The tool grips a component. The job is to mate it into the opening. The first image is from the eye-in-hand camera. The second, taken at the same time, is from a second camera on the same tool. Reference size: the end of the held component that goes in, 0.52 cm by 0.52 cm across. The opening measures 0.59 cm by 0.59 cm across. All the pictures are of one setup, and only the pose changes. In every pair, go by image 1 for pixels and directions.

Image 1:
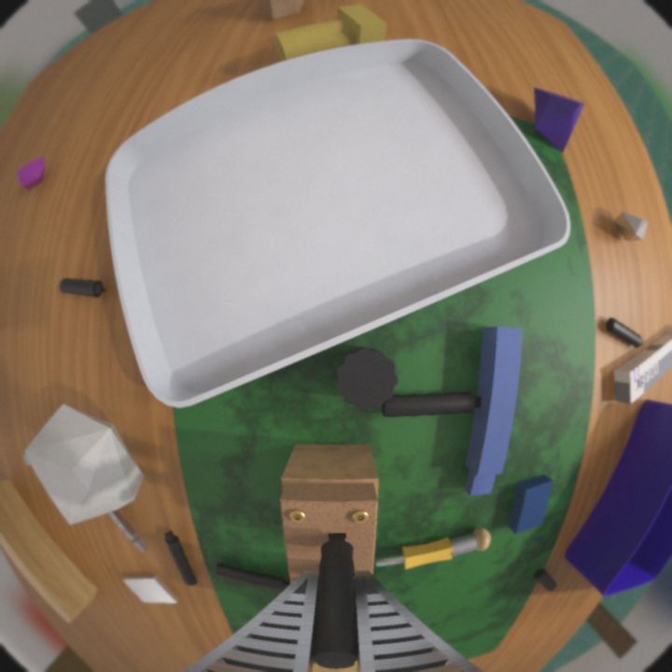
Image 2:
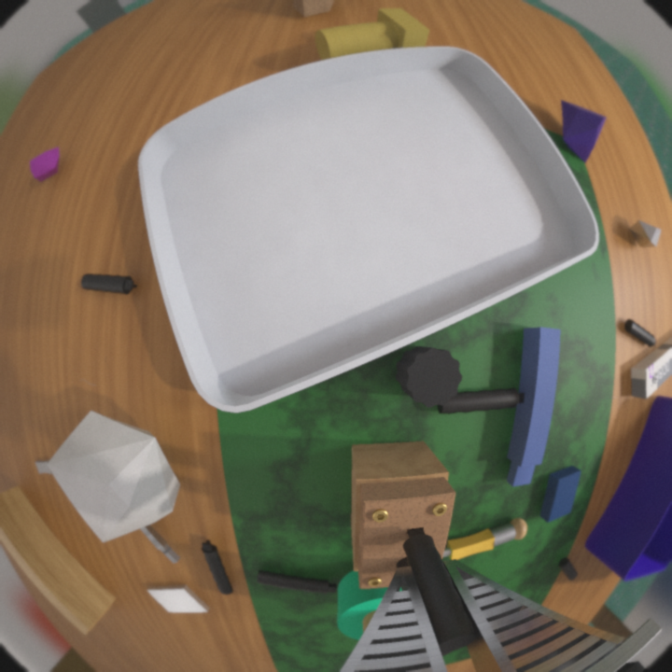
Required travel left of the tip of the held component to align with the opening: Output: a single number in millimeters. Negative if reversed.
0.0
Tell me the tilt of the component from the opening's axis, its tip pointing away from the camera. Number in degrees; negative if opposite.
0
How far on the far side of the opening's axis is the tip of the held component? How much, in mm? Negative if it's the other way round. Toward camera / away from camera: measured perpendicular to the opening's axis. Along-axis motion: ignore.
0.0
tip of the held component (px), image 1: (337, 539)
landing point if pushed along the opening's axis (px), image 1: (337, 539)
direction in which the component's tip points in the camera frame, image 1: [0.01, 0.01, 1.00]

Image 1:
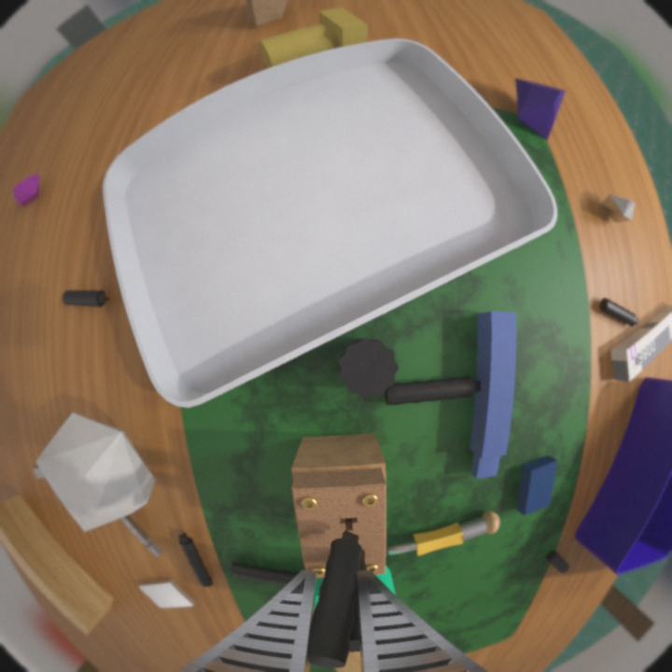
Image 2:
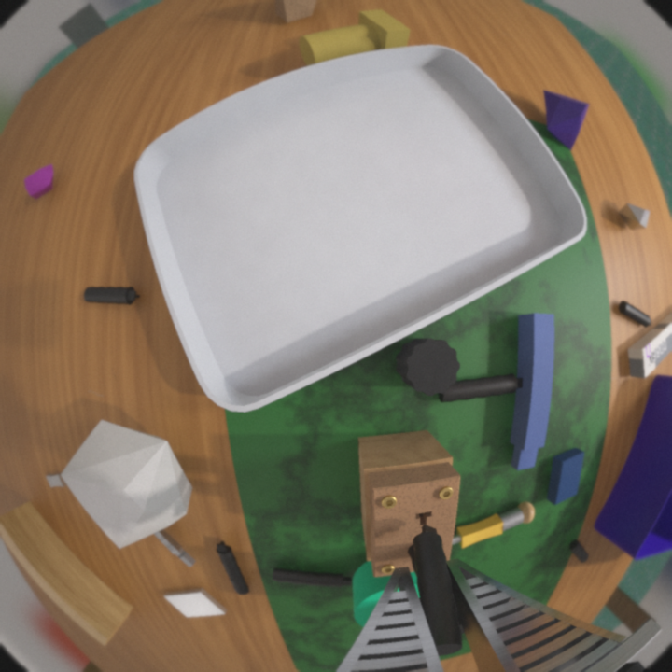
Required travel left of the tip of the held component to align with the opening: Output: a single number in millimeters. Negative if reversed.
-0.4
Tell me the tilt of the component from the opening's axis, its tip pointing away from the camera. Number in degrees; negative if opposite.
-5
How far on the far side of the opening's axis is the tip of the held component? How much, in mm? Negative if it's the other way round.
1.6
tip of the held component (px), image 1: (348, 536)
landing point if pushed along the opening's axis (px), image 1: (347, 527)
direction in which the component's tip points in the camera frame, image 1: [0.14, -0.08, 0.99]

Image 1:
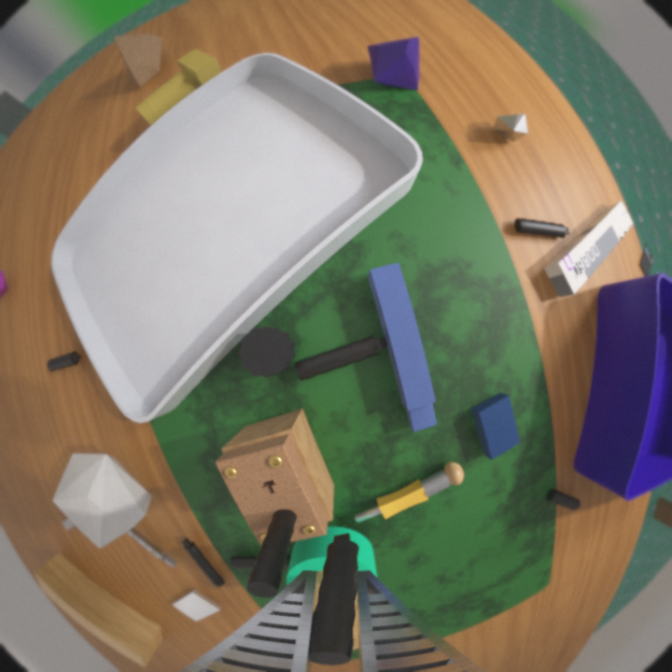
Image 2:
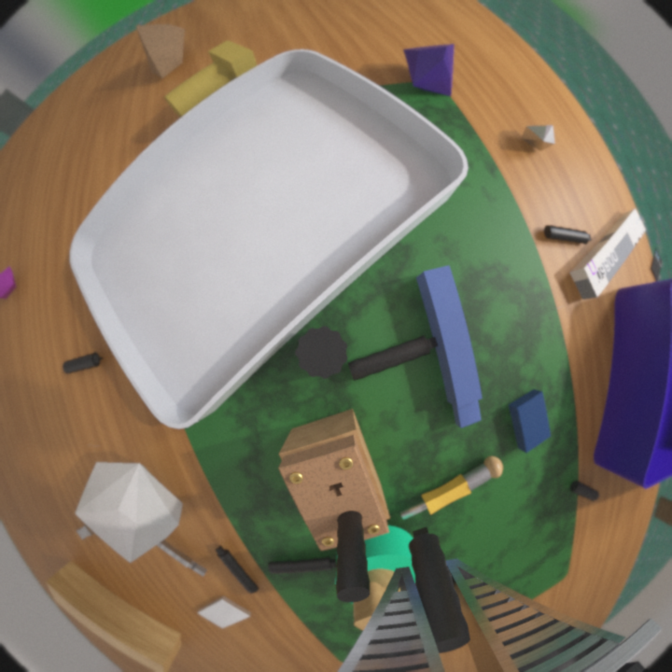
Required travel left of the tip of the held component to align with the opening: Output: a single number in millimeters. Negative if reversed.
30.3
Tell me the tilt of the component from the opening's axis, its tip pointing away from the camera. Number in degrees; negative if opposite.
-1
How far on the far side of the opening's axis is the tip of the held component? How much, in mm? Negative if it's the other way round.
2.2
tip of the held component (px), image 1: (344, 539)
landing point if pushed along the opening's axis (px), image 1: (343, 507)
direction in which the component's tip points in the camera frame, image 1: [0.09, 0.00, 1.00]

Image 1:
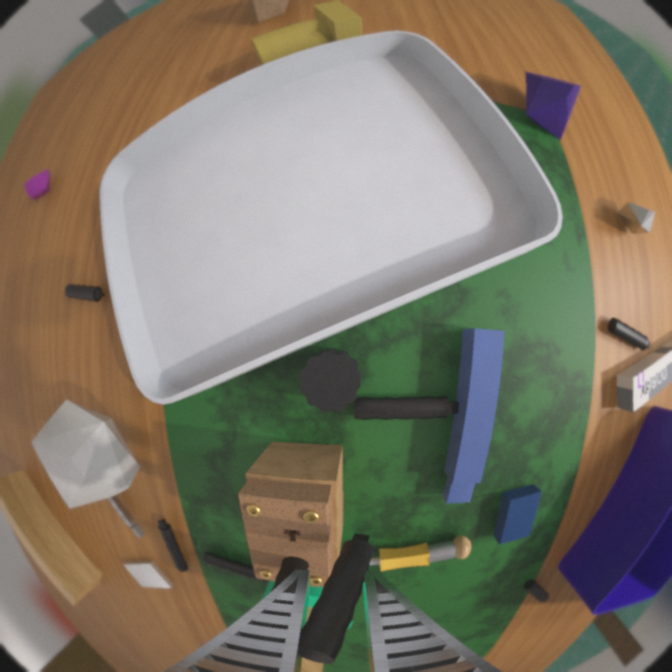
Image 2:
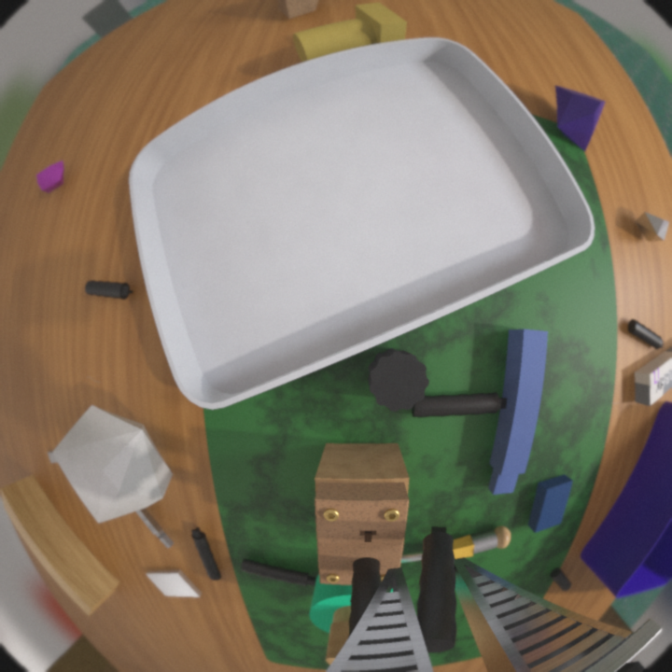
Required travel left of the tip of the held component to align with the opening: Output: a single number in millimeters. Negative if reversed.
23.6
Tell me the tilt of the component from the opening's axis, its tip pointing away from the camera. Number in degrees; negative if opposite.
-2
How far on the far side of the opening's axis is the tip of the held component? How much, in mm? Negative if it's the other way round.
-5.7
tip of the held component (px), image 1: (361, 539)
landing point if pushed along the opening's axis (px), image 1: (361, 535)
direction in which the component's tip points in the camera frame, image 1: [0.29, -0.02, 0.96]

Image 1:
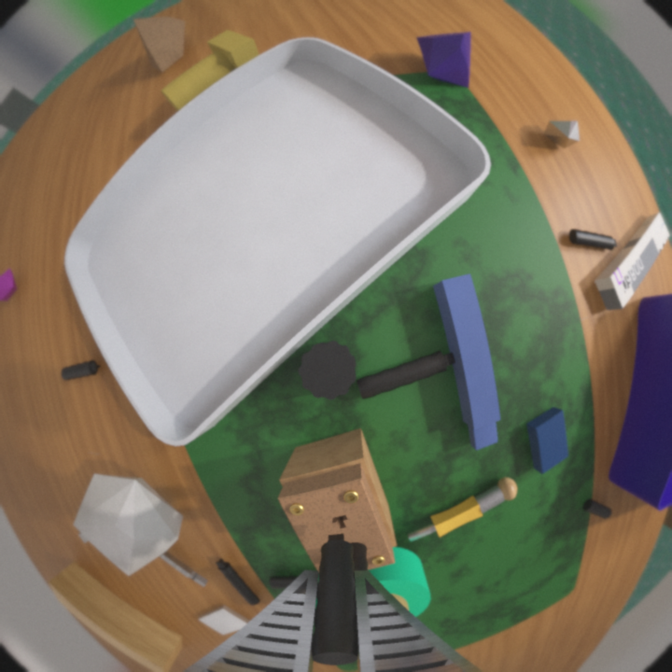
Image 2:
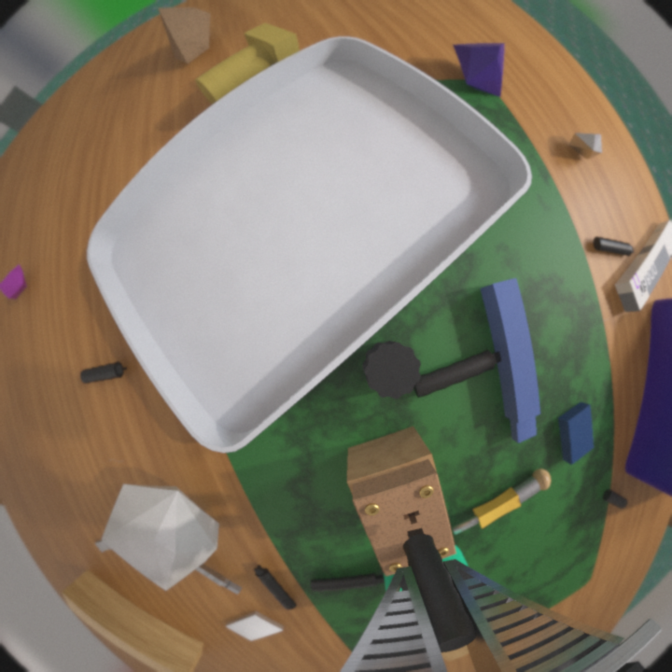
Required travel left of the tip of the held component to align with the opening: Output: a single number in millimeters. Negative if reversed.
-0.7
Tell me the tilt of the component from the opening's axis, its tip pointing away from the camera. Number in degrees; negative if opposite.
1
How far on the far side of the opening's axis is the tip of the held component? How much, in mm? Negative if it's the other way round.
1.0
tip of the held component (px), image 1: (337, 539)
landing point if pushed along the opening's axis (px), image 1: (338, 524)
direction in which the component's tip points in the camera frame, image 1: [0.01, 0.01, 1.00]

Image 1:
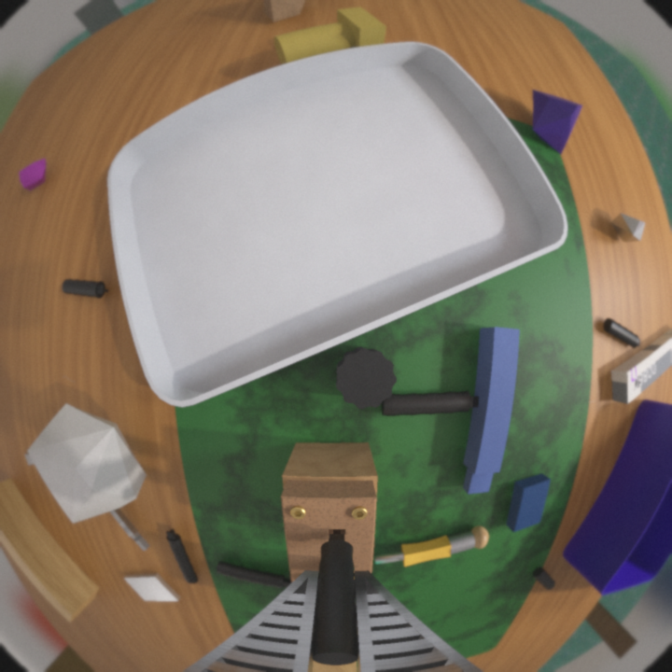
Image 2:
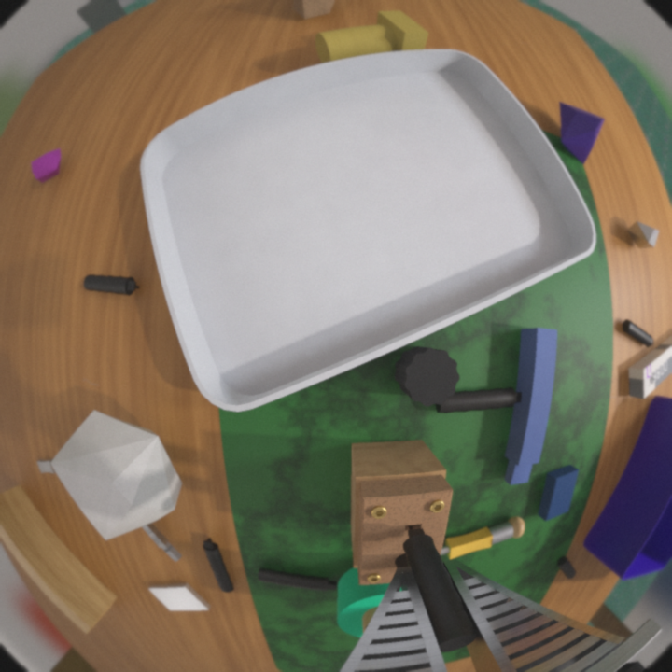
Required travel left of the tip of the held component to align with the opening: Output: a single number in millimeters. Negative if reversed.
0.0
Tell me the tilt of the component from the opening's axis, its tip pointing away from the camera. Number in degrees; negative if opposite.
0
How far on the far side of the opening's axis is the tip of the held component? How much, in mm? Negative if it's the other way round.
-0.2
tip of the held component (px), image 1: (336, 539)
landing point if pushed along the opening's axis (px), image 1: (337, 534)
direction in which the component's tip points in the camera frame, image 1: [0.01, 0.00, 1.00]
